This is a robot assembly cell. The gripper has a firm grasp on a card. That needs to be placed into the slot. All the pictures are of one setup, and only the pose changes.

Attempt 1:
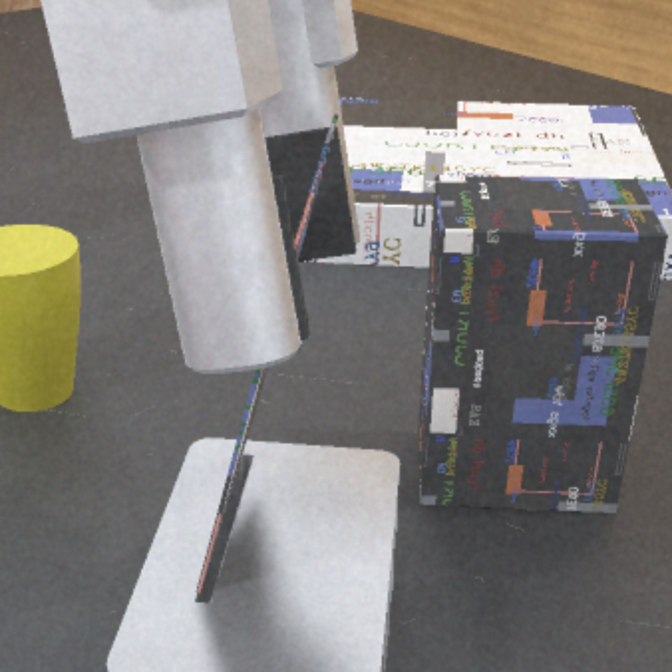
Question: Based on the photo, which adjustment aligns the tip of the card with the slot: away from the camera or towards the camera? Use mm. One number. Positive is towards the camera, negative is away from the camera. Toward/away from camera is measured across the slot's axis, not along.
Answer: 0.5
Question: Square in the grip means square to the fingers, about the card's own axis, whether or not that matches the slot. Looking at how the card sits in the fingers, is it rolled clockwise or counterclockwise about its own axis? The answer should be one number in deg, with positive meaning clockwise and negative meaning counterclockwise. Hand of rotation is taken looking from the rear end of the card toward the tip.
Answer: -6
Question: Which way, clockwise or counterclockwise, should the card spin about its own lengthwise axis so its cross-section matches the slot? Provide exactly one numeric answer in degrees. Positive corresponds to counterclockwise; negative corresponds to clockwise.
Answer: 2
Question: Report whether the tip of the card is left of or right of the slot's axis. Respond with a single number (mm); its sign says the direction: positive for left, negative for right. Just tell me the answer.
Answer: -0.1
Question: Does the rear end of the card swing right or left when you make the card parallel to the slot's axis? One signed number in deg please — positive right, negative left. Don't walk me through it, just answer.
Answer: -11
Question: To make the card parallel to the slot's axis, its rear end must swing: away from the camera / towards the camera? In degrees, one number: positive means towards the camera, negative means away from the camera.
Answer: -16
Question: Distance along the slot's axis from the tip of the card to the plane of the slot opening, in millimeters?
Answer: 6.2 mm

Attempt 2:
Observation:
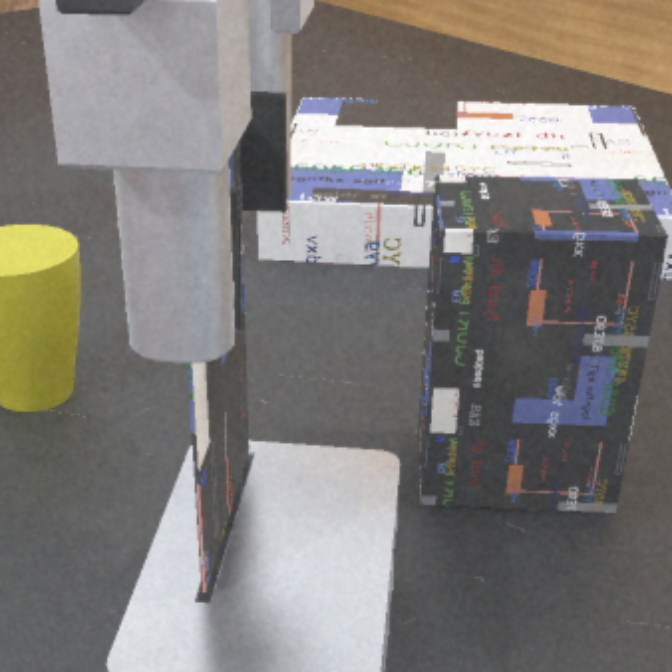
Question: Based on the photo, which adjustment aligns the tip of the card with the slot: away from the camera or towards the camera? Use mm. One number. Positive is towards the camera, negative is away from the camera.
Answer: 0.0
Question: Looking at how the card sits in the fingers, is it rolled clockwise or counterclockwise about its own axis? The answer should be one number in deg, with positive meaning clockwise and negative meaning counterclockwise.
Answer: 0
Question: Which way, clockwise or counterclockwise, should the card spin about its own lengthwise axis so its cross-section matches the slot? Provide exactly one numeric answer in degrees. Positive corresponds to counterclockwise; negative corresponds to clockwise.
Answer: 0
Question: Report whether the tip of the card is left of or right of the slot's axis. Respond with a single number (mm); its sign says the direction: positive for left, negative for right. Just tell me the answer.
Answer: 0.0
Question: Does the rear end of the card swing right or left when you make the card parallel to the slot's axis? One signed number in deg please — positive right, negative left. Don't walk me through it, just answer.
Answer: 0
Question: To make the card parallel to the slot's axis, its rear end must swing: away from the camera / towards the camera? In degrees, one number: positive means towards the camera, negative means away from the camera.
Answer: 0
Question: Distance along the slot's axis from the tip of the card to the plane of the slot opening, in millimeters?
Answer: 1.4 mm

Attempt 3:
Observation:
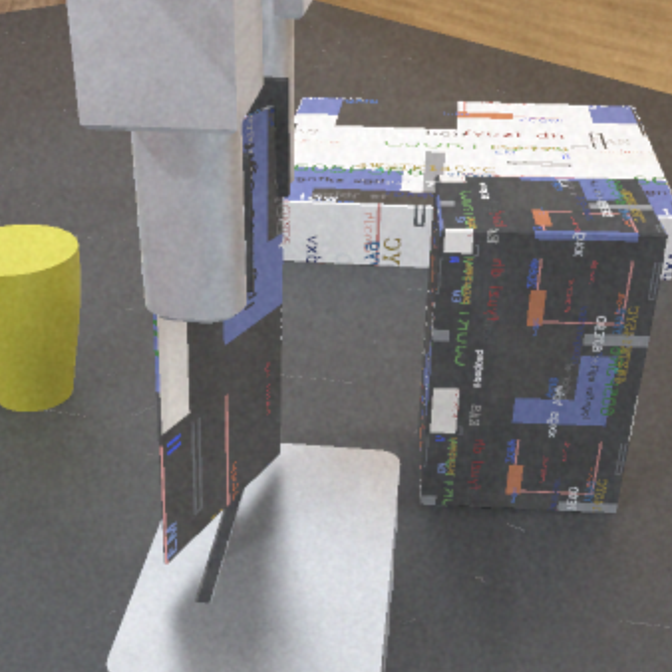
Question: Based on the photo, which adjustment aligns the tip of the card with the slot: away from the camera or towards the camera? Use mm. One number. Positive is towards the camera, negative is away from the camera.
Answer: 0.5
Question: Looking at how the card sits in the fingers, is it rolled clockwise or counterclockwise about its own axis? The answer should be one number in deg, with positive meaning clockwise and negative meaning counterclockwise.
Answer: 18
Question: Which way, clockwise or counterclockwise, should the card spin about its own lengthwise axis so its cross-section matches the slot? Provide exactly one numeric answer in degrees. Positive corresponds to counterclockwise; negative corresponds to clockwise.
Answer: 18
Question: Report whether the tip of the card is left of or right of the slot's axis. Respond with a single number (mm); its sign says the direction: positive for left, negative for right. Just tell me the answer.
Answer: 0.0
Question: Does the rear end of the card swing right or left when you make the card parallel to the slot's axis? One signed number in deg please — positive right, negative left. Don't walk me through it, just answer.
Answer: -2
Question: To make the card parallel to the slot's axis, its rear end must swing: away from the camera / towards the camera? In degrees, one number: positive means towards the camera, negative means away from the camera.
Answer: 5
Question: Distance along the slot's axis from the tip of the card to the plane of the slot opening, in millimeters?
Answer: 4.2 mm
